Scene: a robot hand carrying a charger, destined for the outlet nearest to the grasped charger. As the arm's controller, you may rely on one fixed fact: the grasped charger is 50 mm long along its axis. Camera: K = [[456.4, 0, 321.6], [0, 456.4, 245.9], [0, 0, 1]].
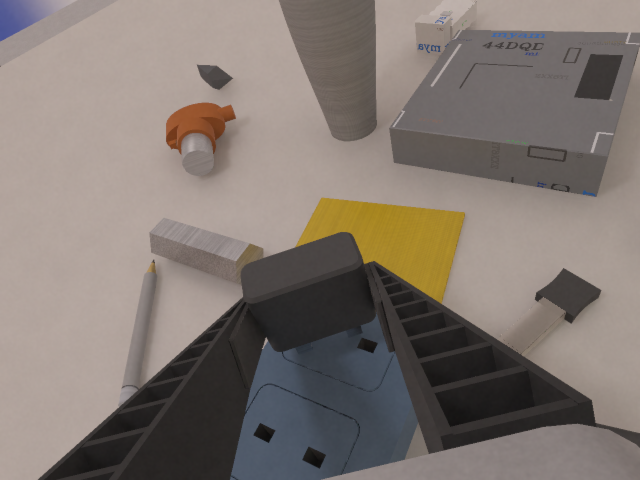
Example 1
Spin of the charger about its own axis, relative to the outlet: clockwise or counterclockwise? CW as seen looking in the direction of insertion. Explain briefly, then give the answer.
Across its bottom, its midline runs from [298, 351] to [361, 330]
Matched to the outlet, that would run from [301, 331] to [360, 350]
So it's rolled about 41° counterclockwise
So: Counterclockwise
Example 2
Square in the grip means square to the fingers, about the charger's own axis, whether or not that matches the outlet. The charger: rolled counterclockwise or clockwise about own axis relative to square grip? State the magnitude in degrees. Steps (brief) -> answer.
Across its bottom, its midline runs from [298, 351] to [361, 330]
Square in the fingers, that would run from [297, 348] to [362, 332]
So it's rolled about 5° counterclockwise
So: 5° counterclockwise
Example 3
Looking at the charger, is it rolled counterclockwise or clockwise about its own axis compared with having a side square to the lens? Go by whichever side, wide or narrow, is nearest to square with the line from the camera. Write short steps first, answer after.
Across its bottom, its midline runs from [298, 351] to [361, 330]
Square to the camera, that would run from [298, 353] to [360, 327]
So it's rolled about 5° clockwise
So: Clockwise
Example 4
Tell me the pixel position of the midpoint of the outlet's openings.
[343, 337]
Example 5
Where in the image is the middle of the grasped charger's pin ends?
[329, 340]
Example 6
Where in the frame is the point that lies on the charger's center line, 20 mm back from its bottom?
[318, 313]
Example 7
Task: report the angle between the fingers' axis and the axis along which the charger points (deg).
58
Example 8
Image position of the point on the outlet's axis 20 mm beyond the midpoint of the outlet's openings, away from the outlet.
[334, 311]
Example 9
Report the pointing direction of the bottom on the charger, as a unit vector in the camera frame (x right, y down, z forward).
[0.23, 0.68, 0.70]
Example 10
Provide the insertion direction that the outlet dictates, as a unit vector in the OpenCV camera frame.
[0.22, 0.65, 0.72]
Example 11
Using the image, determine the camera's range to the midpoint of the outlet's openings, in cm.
19.7 cm
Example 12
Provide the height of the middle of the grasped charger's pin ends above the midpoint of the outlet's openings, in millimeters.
0.2
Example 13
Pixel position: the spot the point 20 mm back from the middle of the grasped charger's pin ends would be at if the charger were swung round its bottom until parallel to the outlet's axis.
[319, 314]
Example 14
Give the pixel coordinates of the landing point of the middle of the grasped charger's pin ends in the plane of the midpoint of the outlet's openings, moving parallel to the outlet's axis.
[330, 341]
